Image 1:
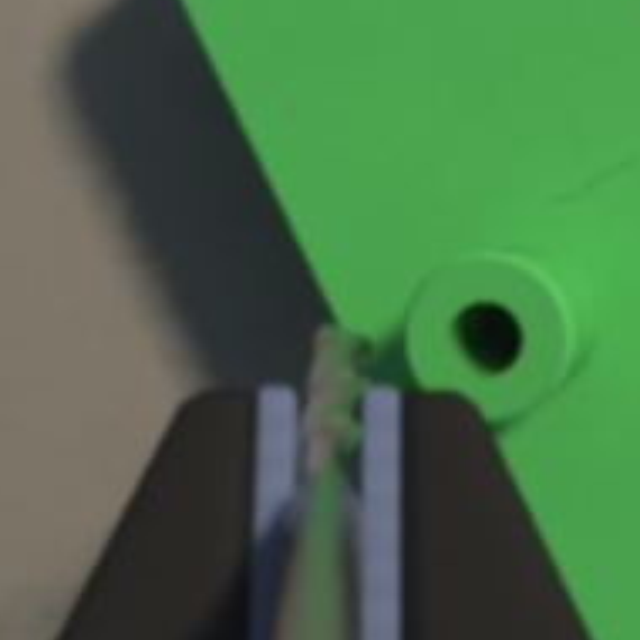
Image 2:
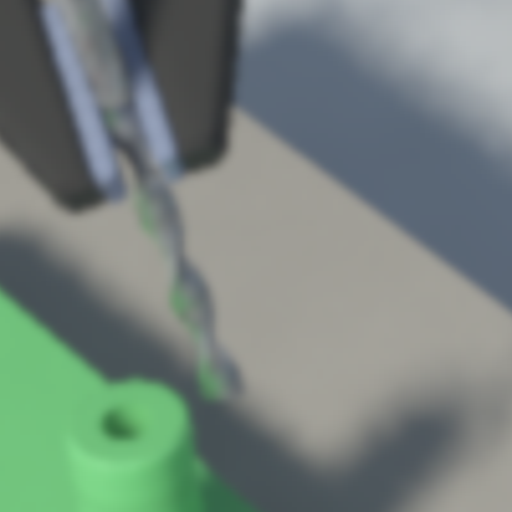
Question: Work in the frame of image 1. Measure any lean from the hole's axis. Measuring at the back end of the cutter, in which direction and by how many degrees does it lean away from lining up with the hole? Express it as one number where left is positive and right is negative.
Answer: -10°
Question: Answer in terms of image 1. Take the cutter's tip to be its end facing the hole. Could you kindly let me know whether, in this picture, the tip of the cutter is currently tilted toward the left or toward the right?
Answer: The tip is tilted toward the left.
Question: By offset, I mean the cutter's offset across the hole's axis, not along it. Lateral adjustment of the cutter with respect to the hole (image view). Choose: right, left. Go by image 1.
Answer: Right
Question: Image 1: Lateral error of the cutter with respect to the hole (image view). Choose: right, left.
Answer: Left
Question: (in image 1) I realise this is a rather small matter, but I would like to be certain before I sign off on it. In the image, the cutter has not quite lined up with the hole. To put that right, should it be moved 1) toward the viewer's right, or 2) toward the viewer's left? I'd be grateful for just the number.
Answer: 1
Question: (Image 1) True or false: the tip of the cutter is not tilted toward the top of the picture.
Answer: False
